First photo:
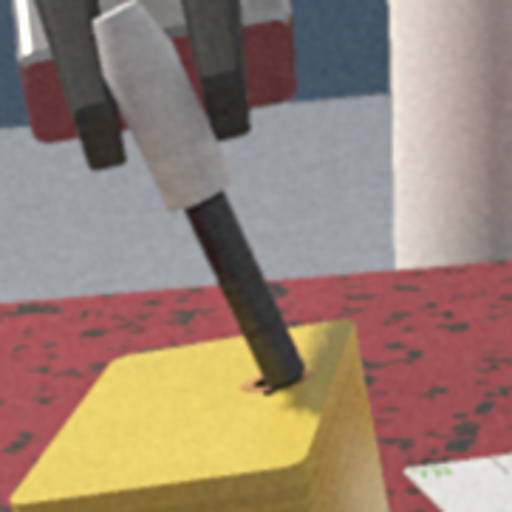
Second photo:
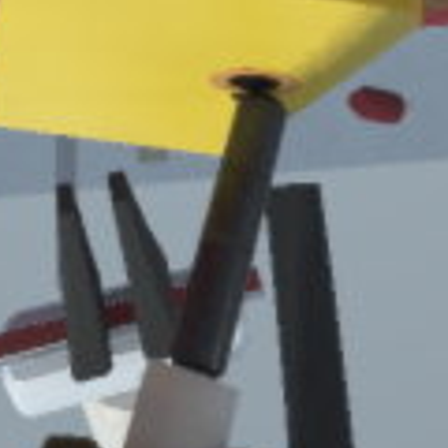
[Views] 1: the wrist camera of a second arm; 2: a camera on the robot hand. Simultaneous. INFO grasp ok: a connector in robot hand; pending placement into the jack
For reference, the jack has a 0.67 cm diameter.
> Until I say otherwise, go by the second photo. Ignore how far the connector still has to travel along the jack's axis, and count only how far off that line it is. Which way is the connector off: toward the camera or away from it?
Away from the camera, 4.4 mm.

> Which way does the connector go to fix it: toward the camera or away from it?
Toward the camera, 4.4 mm.

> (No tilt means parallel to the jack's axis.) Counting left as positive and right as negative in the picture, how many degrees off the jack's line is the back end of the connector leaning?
13°
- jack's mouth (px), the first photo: [275, 380]
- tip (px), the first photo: [288, 381]
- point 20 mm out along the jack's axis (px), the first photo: [249, 249]
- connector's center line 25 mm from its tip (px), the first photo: [216, 226]
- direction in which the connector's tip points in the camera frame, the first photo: [0.45, 0.84, 0.29]
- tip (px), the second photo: [264, 98]
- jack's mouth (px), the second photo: [254, 82]
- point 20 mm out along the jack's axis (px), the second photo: [248, 268]
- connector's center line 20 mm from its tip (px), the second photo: [220, 272]
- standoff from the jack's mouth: 0.7 mm
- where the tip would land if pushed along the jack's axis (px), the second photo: [265, 93]
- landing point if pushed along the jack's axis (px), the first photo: [289, 385]

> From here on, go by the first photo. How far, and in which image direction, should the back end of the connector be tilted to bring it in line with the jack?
13° to the right

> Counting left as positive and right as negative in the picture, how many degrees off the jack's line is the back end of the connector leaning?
13°

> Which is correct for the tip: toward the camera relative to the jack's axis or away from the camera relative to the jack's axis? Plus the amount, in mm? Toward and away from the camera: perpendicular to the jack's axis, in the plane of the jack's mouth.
4.2 mm toward
